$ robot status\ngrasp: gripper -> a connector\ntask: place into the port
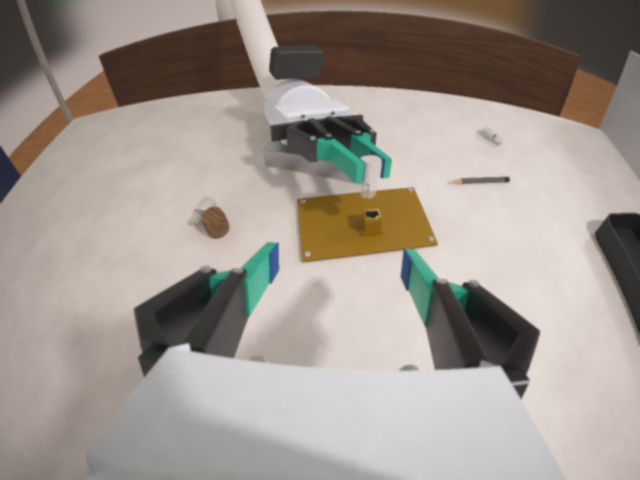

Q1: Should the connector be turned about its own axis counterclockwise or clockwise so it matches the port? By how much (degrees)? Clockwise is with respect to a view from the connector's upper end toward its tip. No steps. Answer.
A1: clockwise, 17°
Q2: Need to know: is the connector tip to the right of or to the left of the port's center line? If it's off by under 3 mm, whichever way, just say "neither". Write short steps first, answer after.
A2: Tip at [367, 195], port at [372, 213]
Gap along the axis ≈ 21.8 mm
Pushed straight in, it lands at [365, 212]
Its miss has a component of 6.4 px left
Scale that way ≈ 1.12 px/mm
Offset = 6.4 / 1.12 = 5.7 mm
Answer: left
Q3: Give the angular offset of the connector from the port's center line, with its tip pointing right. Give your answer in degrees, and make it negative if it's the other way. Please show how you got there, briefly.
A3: Tip at [367, 195]
30 mm back along its center line: [370, 163]
If it were straight, that would be at [369, 167]
The difference has a component of 0.8 px right
At about 1.28 px/mm, that's 0.8 / 1.28 = 0.6 mm
Its upper end leans asin(0.6 / 30) = 1° that way, so its tip points left
Answer: -1
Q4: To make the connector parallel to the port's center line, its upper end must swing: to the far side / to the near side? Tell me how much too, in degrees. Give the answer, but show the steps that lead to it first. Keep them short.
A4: If it were straight, the connector would be seen about 46° from end-on
It's seen about 59° from end-on
Its upper end leans 59 - 46 = 13° to the far side, so its tip points to the near side
Answer: near side, 13°
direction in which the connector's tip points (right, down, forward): [-0.02, 0.76, 0.65]
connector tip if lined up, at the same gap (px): [374, 196]
